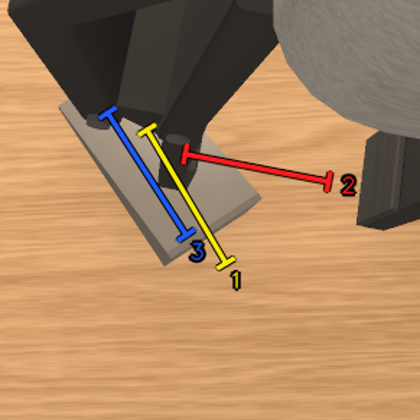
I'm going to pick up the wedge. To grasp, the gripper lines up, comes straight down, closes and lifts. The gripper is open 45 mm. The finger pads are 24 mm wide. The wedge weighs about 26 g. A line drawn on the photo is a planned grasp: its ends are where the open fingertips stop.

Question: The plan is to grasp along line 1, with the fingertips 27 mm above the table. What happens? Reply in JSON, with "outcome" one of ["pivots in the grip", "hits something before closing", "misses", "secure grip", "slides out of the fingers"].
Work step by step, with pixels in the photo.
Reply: Open fingertips: (147, 129) and (225, 263)
Way in: clear.
Between the pads: nothing. They close 3 mm short of it.
Answer: {"outcome": "misses"}
